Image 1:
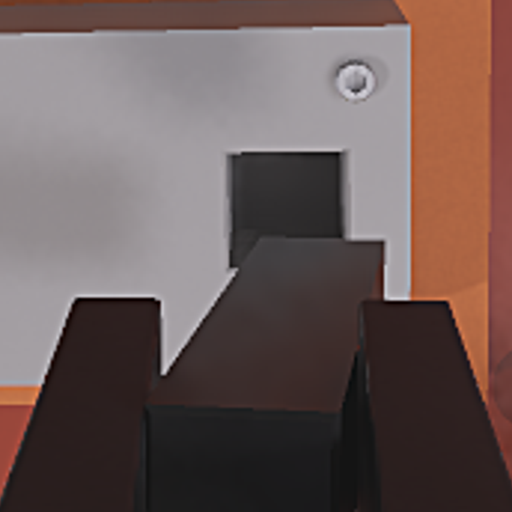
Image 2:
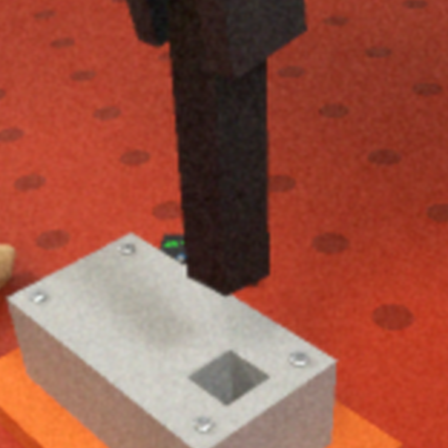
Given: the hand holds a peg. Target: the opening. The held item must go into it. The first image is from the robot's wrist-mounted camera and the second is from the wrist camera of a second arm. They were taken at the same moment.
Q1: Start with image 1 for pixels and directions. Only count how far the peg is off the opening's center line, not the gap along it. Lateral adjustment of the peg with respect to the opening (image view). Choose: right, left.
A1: Left

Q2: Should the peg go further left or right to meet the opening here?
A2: left

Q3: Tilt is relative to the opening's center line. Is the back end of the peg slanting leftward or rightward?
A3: It slants leftward.

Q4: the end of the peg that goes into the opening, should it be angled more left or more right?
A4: left

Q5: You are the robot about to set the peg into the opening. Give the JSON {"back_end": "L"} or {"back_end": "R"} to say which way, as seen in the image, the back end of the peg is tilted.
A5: {"back_end": "L"}

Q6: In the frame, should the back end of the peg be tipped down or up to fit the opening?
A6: down

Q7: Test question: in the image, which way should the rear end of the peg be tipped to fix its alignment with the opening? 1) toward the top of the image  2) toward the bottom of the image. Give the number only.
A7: 2

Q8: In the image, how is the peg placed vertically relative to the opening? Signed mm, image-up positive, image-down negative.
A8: -1.3 mm

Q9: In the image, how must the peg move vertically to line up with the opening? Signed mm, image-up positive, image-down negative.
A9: +1.3 mm
